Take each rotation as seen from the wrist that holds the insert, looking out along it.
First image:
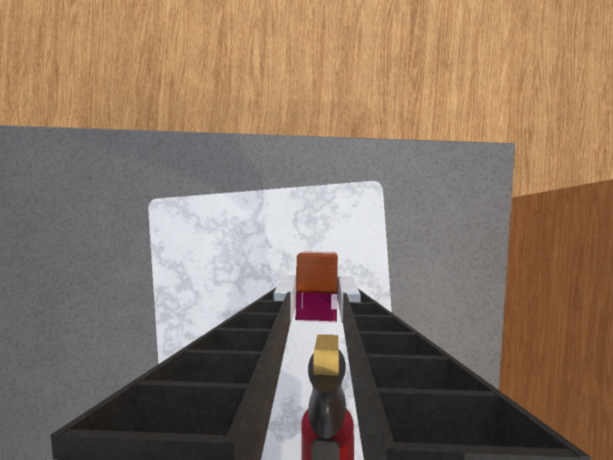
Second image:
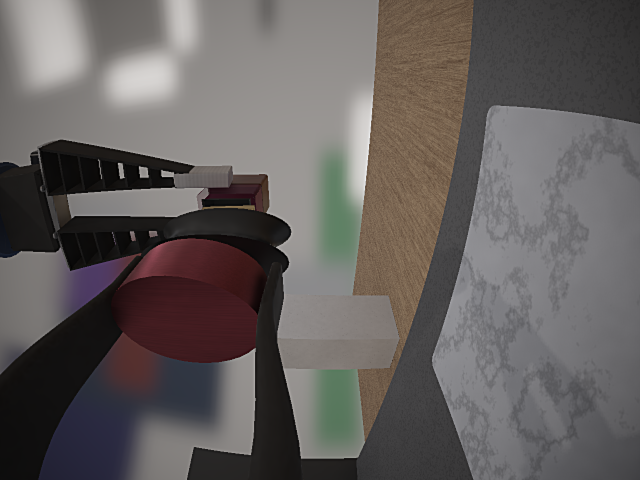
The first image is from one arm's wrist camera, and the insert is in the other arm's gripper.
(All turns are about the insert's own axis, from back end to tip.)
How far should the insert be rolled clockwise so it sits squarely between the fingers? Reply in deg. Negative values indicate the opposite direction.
0
